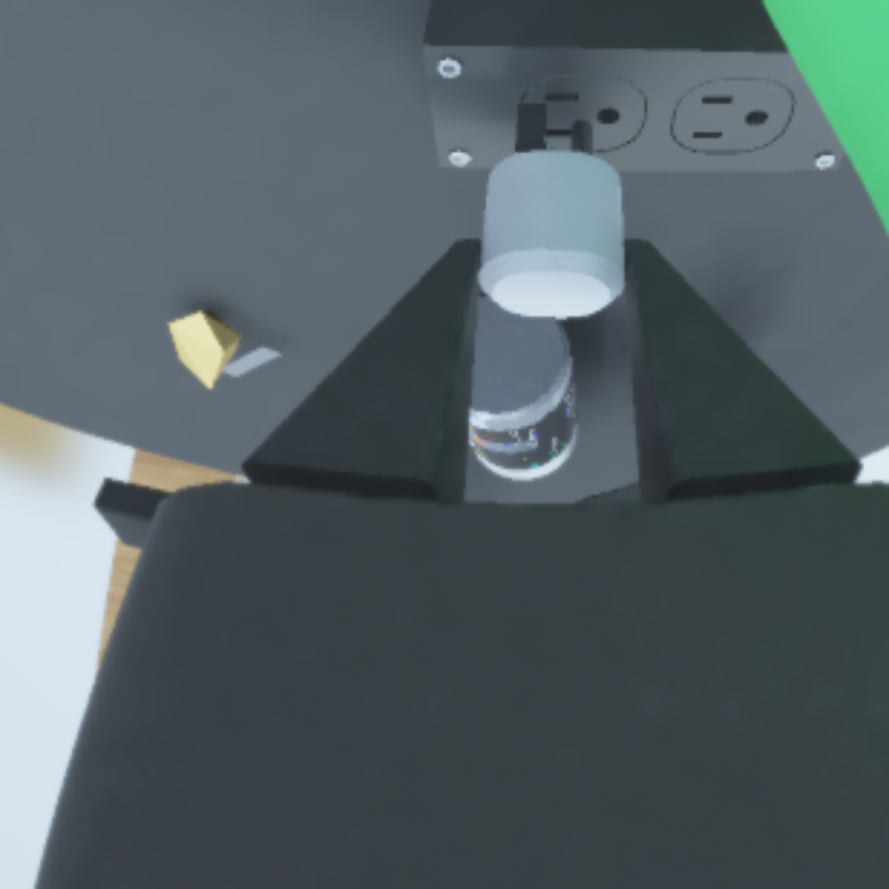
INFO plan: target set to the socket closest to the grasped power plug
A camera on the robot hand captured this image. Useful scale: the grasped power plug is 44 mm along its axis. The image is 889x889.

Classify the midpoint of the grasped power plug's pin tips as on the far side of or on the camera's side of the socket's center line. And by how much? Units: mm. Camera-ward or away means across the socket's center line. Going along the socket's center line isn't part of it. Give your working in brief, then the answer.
Tip at [555, 125], socket at [582, 115]
Gap along the axis ≈ 3.0 mm
Pushed straight in, it lands at [555, 115]
Its miss has a component of 1.2 px towards the camera
Scale that way ≈ 2.84 px/mm
Offset = 1.2 / 2.84 = 0.4 mm
Final answer: Camera's side, 0.4 mm
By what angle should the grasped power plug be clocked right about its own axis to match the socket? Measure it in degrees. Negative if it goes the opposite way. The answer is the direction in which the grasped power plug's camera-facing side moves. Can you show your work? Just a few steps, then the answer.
Across its tip, its midline runs from [520, 124] to [591, 125]
Matched to the socket, that would run from [520, 123] to [591, 126]
So it's rolled about 2° left
Final answer: 2
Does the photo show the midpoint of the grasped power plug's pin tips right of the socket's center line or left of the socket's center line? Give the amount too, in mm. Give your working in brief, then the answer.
Tip at [555, 125], socket at [582, 115]
Gap along the axis ≈ 3.0 mm
Pushed straight in, it lands at [555, 115]
Its miss has a component of 27.0 px left
Scale that way ≈ 4.32 px/mm
Offset = 27.0 / 4.32 = 6.2 mm
Final answer: Left, 6.2 mm
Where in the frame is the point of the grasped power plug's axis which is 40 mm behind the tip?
[551, 275]
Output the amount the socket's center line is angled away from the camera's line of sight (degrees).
49°
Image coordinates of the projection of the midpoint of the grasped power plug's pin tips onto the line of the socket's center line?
[583, 125]
